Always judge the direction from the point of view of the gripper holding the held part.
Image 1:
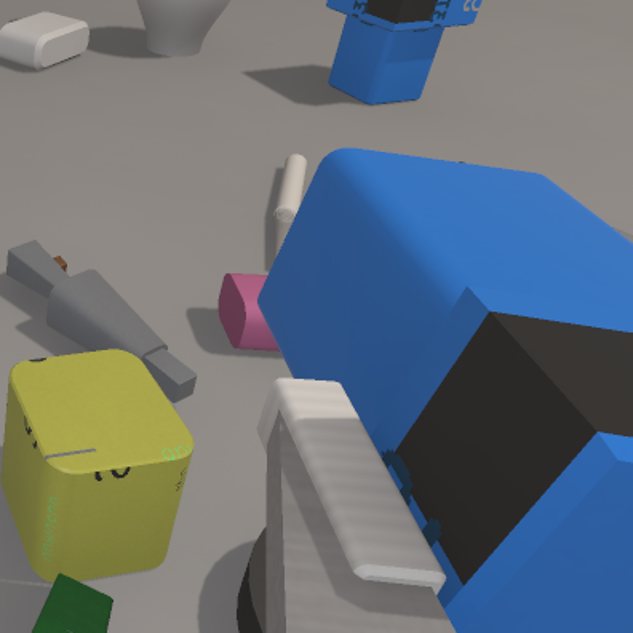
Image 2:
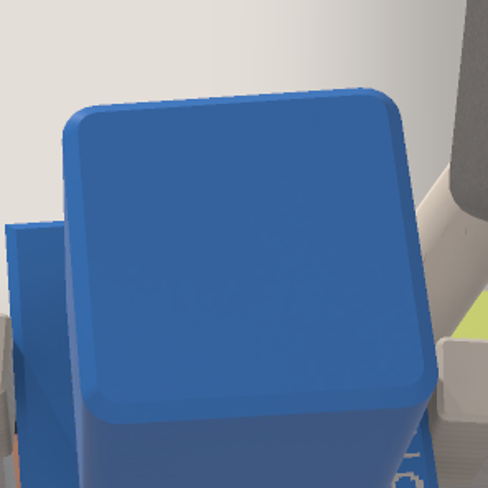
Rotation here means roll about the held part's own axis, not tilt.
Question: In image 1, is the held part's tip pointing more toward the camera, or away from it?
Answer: away
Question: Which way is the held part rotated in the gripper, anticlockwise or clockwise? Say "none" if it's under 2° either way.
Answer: clockwise
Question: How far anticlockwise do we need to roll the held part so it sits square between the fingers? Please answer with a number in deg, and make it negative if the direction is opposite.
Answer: +7
